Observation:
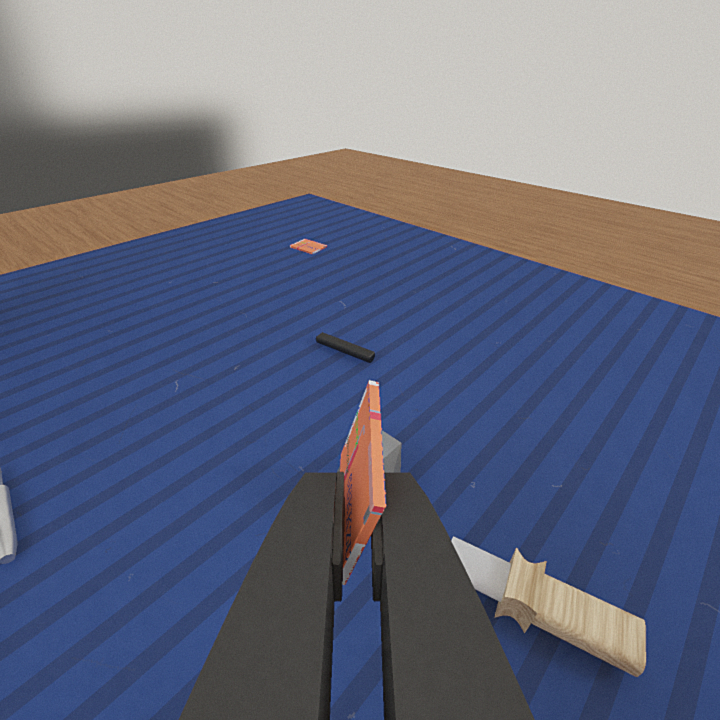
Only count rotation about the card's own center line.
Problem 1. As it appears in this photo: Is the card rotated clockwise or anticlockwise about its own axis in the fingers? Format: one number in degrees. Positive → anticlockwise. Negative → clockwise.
-16
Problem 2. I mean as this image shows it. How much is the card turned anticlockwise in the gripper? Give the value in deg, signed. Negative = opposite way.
-16
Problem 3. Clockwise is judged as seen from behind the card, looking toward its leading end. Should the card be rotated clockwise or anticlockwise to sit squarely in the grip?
anticlockwise
